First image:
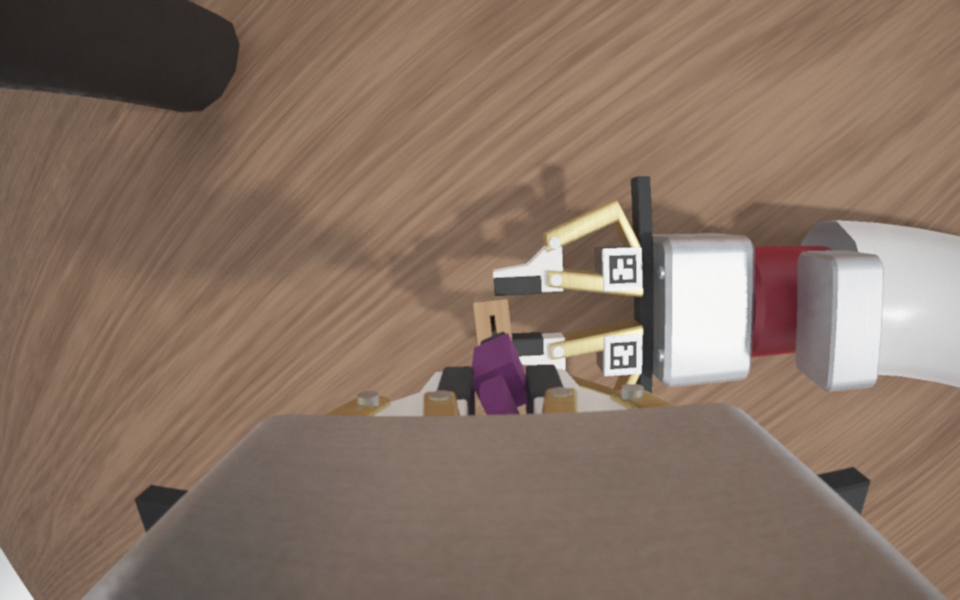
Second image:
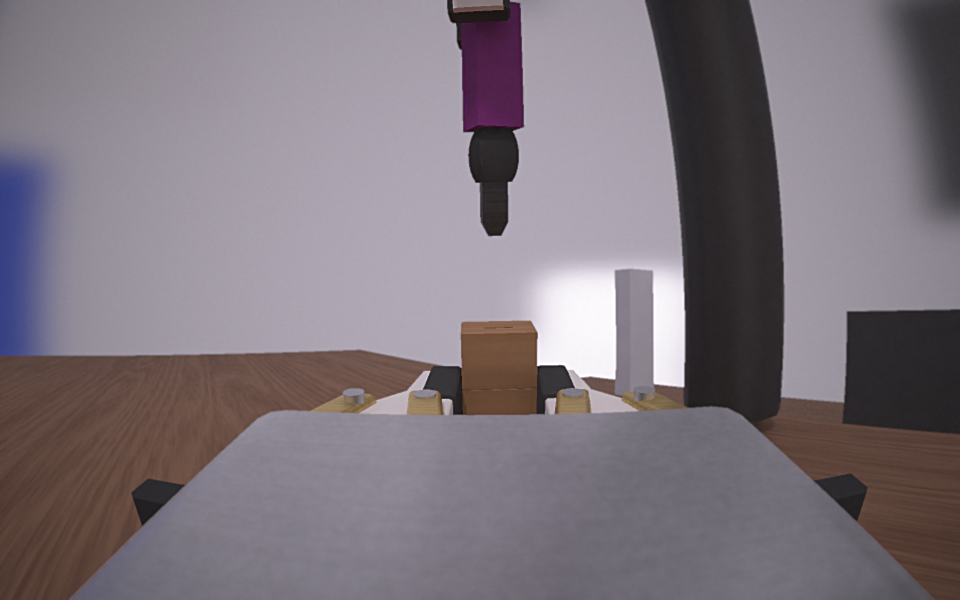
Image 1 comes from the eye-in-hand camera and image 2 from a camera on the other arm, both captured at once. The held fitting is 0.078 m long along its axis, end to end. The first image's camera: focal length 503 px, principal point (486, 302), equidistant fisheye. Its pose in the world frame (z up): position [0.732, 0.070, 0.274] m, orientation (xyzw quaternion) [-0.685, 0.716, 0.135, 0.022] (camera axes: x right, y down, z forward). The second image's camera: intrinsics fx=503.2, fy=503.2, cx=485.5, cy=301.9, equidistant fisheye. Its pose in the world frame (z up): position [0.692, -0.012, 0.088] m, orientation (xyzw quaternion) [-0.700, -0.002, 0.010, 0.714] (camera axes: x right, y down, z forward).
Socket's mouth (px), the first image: (492, 323)
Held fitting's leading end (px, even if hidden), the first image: (497, 337)
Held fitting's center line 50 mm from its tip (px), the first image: (500, 382)
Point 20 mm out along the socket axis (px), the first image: (492, 334)
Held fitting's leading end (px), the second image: (494, 236)
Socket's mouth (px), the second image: (497, 326)
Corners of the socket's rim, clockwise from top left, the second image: (484, 326), (510, 325), (511, 327), (484, 328)
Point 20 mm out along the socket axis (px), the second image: (496, 245)
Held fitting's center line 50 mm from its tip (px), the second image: (490, 32)
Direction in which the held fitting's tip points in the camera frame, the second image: [0.02, 0.98, 0.19]
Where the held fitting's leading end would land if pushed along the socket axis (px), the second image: (495, 328)
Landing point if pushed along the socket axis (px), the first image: (497, 324)
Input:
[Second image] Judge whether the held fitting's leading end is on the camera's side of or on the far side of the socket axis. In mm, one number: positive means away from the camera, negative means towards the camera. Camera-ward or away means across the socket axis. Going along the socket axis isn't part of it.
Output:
-1.8
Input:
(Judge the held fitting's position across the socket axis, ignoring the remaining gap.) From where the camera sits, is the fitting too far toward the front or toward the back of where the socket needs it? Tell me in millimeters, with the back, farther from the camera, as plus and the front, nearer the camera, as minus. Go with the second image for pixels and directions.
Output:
-1.8 mm
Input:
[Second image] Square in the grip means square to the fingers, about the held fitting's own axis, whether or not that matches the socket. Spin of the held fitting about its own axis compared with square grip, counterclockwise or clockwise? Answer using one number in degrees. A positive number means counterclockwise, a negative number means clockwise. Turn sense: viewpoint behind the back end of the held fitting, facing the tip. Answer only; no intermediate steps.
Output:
22
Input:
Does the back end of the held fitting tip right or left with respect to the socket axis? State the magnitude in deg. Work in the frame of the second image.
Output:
0 degrees
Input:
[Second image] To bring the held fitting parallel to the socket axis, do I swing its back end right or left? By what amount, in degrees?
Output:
0 degrees
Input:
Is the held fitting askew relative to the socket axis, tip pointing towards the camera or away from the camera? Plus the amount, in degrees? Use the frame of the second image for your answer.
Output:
Away, 1 degree
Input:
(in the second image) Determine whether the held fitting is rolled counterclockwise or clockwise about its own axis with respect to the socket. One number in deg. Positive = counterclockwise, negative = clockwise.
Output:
18
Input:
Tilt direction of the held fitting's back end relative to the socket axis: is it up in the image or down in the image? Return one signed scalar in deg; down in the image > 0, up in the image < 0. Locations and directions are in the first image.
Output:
0
